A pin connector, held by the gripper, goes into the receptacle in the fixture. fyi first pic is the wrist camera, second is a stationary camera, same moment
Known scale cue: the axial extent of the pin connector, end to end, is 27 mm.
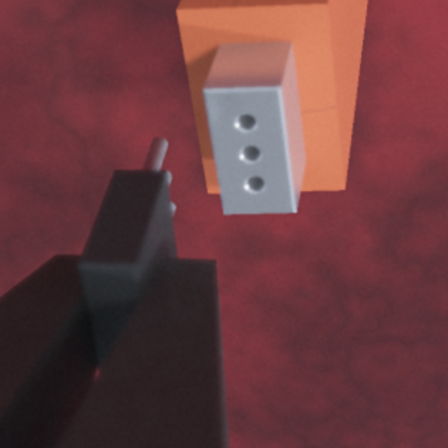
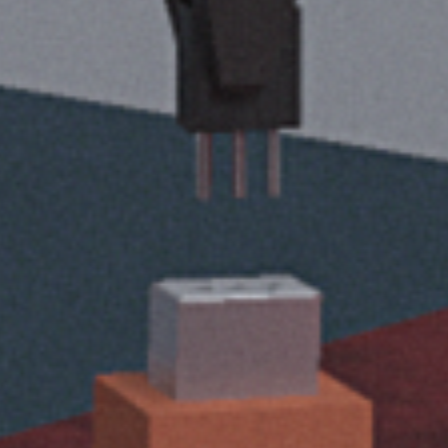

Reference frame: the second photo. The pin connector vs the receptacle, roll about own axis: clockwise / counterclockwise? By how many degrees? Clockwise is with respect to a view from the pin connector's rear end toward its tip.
clockwise, 4 degrees

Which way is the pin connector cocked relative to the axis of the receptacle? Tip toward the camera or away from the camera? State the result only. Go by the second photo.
away

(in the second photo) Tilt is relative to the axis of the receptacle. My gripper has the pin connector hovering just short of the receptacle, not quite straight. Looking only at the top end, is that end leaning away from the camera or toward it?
Toward the camera.

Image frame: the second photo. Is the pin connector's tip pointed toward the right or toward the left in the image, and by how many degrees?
Toward the right, 2°

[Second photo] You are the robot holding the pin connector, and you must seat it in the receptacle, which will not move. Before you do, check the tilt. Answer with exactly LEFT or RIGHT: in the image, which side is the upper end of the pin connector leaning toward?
LEFT

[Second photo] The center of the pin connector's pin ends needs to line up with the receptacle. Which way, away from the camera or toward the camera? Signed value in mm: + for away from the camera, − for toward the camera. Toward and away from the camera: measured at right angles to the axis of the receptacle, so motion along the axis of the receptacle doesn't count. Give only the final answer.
-10.1

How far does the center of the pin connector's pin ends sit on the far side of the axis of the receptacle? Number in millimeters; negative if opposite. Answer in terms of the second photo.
10.1

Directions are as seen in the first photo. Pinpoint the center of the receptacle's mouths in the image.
(250, 154)

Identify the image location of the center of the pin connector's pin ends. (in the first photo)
(163, 175)

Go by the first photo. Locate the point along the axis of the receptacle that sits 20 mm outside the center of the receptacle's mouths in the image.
(226, 244)

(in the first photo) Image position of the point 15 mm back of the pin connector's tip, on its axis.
(139, 252)

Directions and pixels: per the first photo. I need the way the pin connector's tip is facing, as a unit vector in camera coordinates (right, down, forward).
[0.02, -0.53, 0.85]

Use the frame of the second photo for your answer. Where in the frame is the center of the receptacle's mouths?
(235, 286)

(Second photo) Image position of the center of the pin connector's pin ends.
(238, 196)

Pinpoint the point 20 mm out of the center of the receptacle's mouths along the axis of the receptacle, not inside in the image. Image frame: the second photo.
(240, 139)

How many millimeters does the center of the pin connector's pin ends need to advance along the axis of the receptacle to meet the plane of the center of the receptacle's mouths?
10.4 mm

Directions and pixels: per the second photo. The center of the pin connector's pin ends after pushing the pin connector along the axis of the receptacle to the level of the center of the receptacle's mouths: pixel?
(236, 270)

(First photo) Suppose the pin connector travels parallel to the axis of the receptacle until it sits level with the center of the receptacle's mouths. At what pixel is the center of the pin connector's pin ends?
(180, 133)

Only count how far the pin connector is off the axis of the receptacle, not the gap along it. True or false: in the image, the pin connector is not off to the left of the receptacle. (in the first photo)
False

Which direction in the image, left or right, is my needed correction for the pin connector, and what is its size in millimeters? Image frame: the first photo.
Right, 10.0 mm
